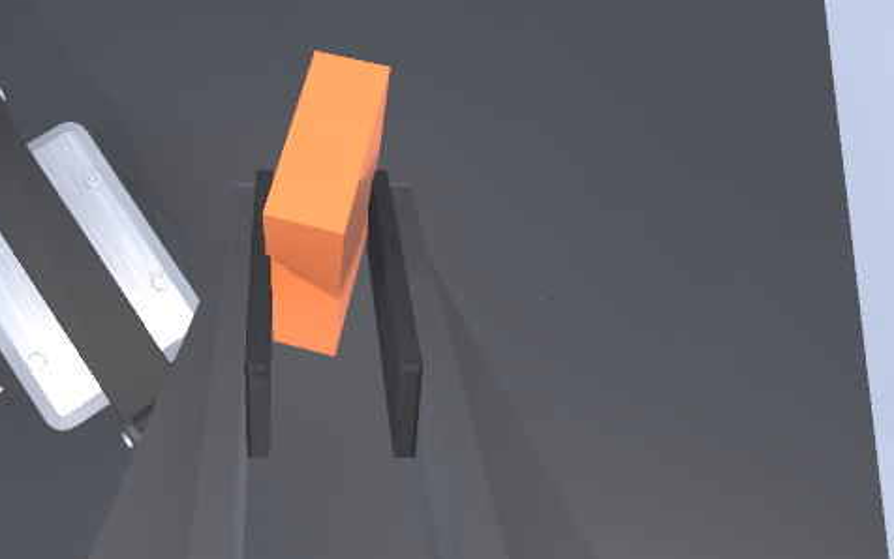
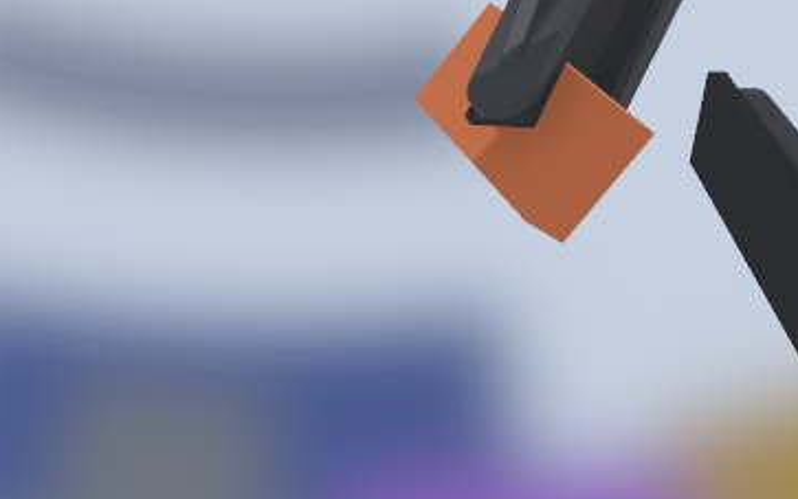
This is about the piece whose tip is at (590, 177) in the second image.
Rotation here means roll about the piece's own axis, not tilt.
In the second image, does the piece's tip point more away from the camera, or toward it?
toward

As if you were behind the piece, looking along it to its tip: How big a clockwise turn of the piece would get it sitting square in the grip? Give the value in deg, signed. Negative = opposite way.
-16

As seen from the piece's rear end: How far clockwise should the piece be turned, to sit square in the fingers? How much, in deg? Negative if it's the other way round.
-16

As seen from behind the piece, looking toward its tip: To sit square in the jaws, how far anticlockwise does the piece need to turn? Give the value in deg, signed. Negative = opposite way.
16

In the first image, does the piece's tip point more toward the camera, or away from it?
away

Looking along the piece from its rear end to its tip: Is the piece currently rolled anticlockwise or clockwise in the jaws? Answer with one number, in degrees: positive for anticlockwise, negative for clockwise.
-16
